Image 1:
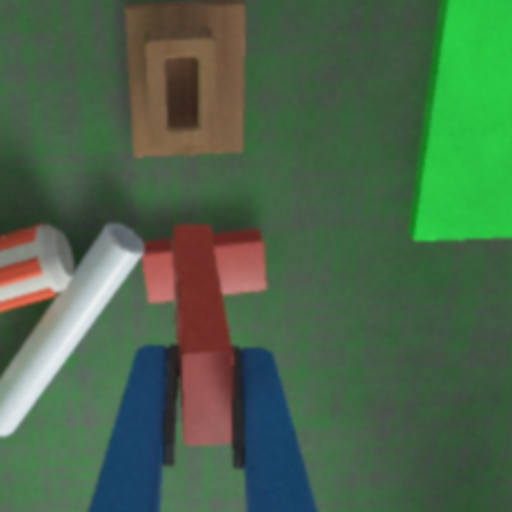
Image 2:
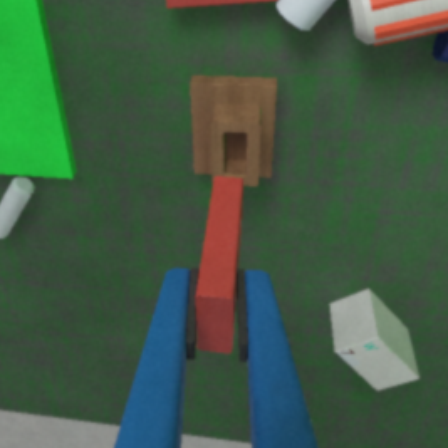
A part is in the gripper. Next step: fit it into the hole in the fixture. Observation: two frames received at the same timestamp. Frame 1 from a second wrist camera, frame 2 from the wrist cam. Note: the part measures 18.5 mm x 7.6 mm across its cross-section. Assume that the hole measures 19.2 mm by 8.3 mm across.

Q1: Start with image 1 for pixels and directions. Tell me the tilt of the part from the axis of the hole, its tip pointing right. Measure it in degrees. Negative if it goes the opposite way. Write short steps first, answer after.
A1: Tip at (191, 264)
30 mm back along its center line: (203, 368)
If it were straight, that would be at (203, 368)
The difference has a component of 0.0 px right
At about 6.19 px/mm, that's 0.0 / 6.19 = 0.0 mm
Its tail end leans asin(0.0 / 30) = 0° that way
Answer: 0

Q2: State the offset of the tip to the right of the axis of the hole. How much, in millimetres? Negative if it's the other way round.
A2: -3.0

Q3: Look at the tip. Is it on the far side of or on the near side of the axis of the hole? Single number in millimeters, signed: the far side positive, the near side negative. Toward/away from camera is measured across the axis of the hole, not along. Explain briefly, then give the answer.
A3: Image 1: tip at (191, 264), hole at (182, 94)
Image 2: tip at (228, 203), hole at (235, 155)
Let g be the gap along the axis, d the offset away from image 1's camera, and s the offset to the right in image 1
s ≈ -3.0 mm
In image 1 it looks 34.2 mm out along the axis: 0.33 g + 0.94 d + 0.02 s = 34.2
In image 2 it looks 13.0 mm out along the axis: 0.6 g - 0.78 d + 0.14 s = 13.0
Solving: g = 47.9 mm, d = 19.6 mm
Answer: 19.6

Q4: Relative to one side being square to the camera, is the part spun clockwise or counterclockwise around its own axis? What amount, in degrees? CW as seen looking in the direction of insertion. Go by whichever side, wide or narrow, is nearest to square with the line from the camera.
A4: 5° clockwise
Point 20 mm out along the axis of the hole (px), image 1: (186, 123)
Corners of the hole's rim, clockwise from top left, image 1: (164, 58), (197, 57), (198, 128), (167, 129)
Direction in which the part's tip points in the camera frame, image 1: [-0.03, -0.40, 0.91]
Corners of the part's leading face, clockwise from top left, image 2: (214, 175), (243, 177), (241, 229), (214, 227)
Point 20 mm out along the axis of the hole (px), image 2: (231, 191)
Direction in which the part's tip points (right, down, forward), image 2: [0.14, -0.55, 0.83]
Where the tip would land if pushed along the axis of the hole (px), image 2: (238, 109)
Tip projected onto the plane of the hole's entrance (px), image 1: (180, 164)
